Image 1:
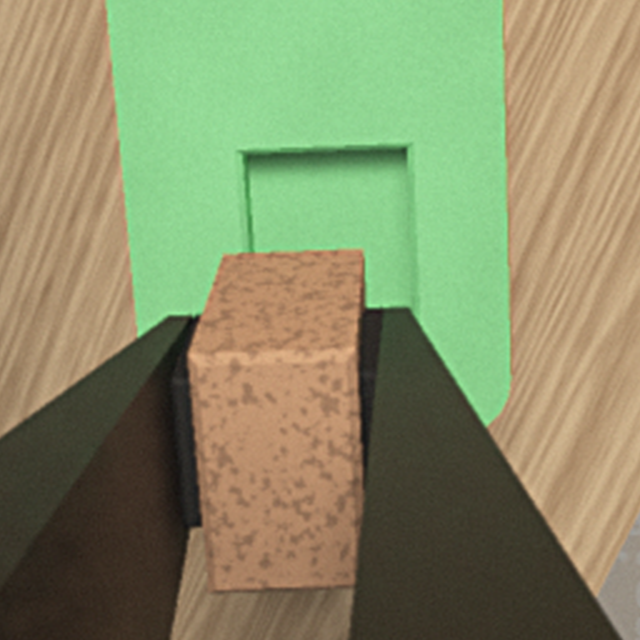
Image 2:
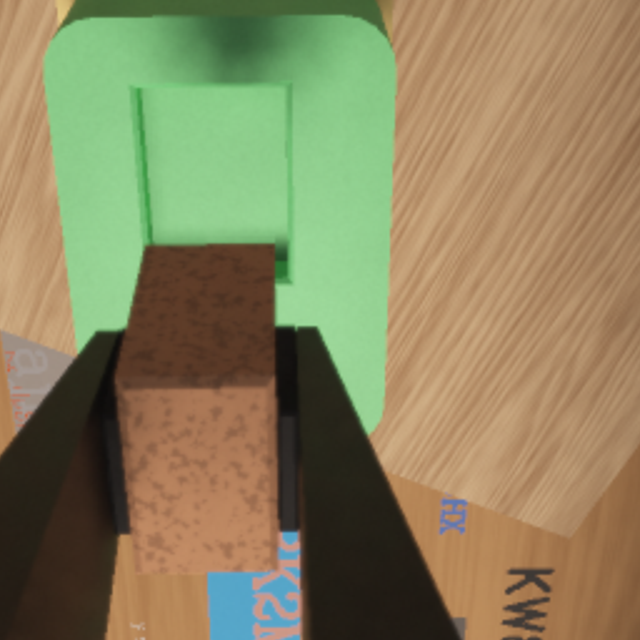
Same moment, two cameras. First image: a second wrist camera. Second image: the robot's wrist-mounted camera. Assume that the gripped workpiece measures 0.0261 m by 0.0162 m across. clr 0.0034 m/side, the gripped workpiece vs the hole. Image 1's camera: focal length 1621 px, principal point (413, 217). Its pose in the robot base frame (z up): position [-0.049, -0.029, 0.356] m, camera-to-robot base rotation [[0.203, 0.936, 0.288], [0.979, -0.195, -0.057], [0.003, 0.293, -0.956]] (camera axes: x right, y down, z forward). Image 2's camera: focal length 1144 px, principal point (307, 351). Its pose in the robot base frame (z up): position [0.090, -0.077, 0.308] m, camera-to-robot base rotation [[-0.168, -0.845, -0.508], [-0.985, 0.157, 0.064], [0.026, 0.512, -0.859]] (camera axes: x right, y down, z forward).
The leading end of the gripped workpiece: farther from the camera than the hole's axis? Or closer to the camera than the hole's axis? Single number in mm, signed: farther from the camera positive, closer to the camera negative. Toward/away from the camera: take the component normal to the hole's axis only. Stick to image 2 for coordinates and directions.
2.6

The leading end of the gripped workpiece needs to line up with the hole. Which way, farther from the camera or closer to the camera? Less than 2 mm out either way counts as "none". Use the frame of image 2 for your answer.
Closer

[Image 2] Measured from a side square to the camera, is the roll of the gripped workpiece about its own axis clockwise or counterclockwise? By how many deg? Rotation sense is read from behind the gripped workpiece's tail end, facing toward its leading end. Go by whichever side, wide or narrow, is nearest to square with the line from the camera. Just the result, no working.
Counterclockwise, 7 degrees

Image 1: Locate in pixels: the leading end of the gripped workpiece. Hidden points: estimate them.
(300, 353)

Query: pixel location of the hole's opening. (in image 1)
(330, 264)

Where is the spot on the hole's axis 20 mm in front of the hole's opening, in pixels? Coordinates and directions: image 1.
(323, 313)

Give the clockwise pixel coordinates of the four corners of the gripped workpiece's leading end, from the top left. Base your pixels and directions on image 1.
(232, 258), (356, 253), (366, 445), (247, 450)

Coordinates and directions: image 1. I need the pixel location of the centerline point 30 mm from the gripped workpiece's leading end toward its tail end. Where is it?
(281, 465)

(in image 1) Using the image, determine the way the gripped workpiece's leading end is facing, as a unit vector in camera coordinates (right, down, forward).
[0.00, -0.29, 0.96]

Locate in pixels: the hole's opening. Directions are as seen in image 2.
(215, 189)

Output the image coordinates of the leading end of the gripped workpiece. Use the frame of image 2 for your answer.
(214, 331)

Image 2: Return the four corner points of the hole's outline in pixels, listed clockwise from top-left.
(135, 89), (286, 87), (288, 280), (151, 282)

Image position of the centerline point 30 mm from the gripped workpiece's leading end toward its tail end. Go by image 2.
(202, 469)

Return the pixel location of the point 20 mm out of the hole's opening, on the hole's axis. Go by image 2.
(209, 243)

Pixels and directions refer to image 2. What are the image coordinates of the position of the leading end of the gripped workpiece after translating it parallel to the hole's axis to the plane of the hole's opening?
(225, 205)

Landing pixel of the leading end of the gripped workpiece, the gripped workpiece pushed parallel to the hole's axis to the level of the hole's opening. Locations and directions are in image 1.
(319, 246)
